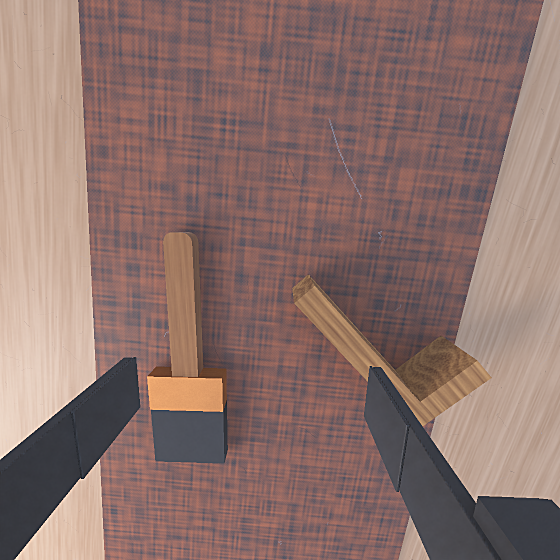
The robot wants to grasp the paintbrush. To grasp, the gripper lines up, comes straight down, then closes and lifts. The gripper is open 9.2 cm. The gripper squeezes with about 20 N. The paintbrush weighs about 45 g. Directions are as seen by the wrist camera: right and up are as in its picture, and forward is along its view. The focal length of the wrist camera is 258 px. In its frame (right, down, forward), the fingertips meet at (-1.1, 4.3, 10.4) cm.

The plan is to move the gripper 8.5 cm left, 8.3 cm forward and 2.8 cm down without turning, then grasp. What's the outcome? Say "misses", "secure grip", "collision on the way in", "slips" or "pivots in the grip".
collision on the way in

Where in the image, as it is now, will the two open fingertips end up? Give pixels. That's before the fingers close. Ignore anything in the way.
(84, 374) and (210, 379)
